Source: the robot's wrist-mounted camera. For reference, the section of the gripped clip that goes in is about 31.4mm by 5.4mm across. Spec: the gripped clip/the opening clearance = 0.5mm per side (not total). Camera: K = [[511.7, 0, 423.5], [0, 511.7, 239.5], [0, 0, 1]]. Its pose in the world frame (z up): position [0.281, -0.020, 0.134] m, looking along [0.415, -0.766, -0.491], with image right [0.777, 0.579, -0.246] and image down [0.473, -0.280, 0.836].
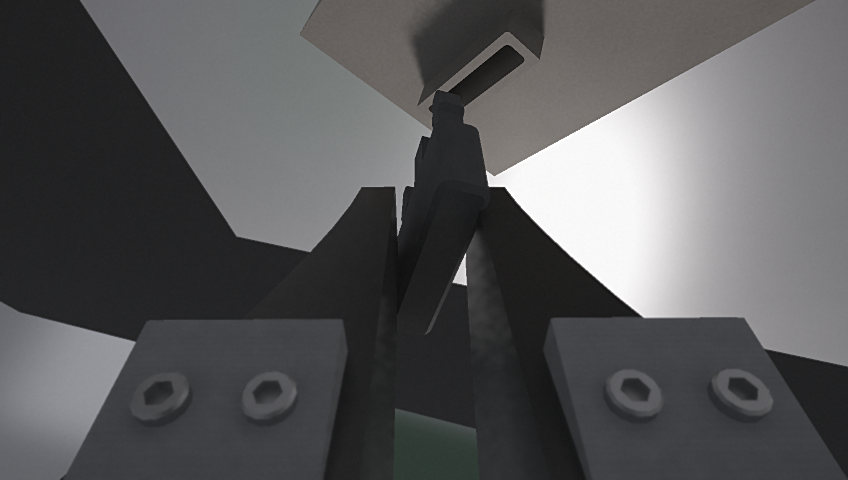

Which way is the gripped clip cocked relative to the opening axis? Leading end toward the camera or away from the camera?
away
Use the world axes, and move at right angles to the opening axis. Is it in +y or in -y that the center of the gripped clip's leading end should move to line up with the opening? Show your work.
Move right ≈ 5.5 mm, along [0.89, 0.46, 0.00]
Move away from the camera ≈ 4.3 mm, along [0.46, -0.89, 0.00]
y: 5.5 × 0.46 + 4.3 × -0.89 = -1.3 mm
So: -y
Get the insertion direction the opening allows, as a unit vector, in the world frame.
[0.00, 0.00, -1.00]
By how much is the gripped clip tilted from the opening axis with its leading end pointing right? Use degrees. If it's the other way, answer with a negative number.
-11
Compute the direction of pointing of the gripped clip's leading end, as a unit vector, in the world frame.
[0.01, -0.41, -0.91]
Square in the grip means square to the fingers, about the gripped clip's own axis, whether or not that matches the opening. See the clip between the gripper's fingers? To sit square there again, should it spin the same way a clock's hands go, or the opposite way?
It should spin the opposite way to a clock's hands, by 16°.
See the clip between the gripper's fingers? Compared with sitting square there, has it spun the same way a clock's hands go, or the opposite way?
It has spun the same way as a clock's hands, by 16°.
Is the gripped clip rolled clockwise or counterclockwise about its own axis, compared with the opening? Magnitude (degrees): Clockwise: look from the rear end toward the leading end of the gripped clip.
counterclockwise, 23 degrees
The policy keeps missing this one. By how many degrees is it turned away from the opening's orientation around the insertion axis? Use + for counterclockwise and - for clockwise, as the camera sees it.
23°
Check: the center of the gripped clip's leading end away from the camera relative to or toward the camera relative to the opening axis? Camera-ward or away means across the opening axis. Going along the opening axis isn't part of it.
toward
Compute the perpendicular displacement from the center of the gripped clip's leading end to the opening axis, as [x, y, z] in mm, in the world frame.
[6.9, -1.3, 0.0]
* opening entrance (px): (472, 86)
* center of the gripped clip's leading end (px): (429, 149)
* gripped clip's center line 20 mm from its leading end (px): (431, 200)
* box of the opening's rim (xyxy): [426, 42, 526, 122]
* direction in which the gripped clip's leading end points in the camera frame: [-0.01, -0.65, 0.76]
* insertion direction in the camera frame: [0.25, -0.84, 0.49]
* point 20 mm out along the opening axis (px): (456, 143)
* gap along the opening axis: 27.7 mm
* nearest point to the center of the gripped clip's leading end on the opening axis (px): (449, 167)
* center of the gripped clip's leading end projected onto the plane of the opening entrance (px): (455, 67)
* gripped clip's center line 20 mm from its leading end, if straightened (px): (406, 221)
